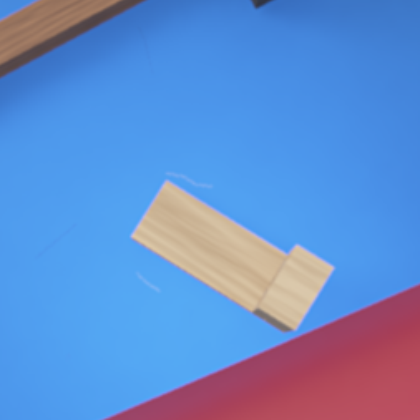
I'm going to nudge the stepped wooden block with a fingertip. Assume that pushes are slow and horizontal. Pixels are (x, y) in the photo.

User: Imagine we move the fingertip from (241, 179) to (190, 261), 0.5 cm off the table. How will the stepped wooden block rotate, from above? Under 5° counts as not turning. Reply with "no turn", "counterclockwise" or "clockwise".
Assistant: counterclockwise
